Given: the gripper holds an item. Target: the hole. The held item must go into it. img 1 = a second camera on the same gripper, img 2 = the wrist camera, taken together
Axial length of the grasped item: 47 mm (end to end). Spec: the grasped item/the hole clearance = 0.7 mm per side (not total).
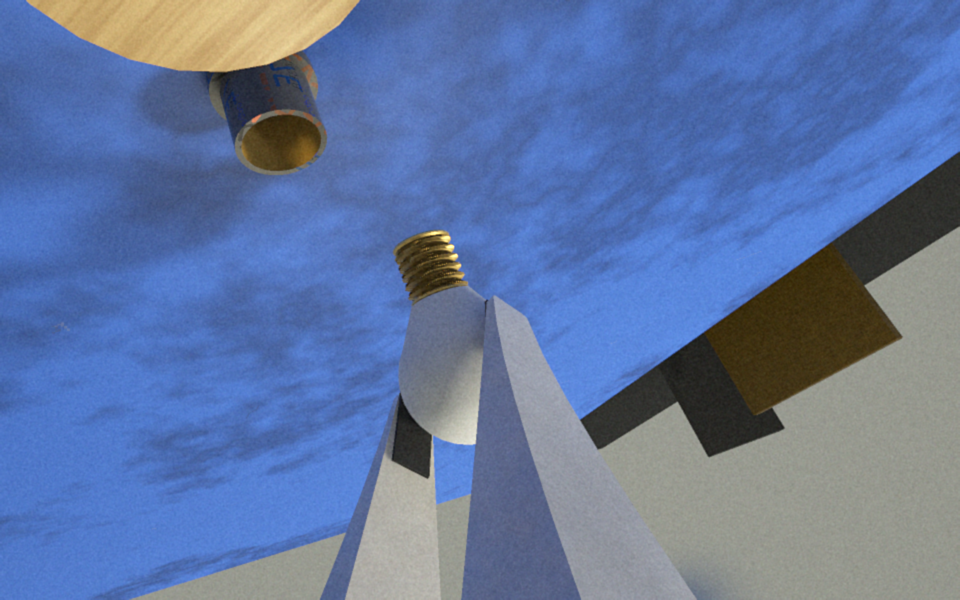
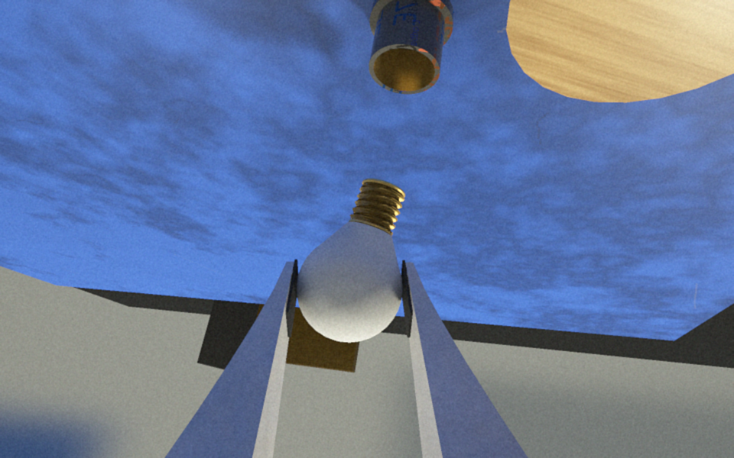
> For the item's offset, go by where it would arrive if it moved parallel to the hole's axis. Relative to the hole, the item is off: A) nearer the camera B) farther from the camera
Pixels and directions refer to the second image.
B
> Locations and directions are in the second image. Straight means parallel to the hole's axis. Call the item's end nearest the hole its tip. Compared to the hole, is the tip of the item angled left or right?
Right.
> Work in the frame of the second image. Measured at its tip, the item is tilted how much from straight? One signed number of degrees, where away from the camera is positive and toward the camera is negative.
-10°
